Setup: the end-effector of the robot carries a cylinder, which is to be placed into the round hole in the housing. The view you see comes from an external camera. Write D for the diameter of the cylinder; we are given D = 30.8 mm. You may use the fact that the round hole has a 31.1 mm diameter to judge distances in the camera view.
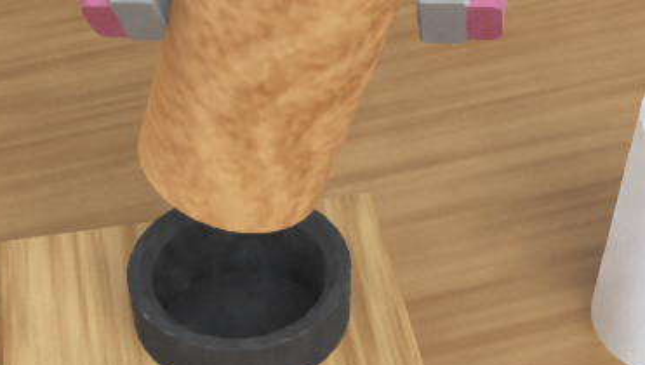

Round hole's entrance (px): (238, 264)
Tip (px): (232, 162)
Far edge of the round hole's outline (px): (234, 205)
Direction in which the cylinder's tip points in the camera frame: [-0.24, 0.57, 0.79]
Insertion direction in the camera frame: [0.05, 0.62, 0.78]
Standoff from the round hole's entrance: 23.0 mm
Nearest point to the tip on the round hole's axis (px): (231, 162)
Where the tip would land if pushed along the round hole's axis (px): (239, 264)
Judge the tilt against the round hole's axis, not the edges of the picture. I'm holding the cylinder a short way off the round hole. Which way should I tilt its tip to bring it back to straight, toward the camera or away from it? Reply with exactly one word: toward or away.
toward
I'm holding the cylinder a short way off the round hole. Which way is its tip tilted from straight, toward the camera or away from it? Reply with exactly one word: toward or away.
away
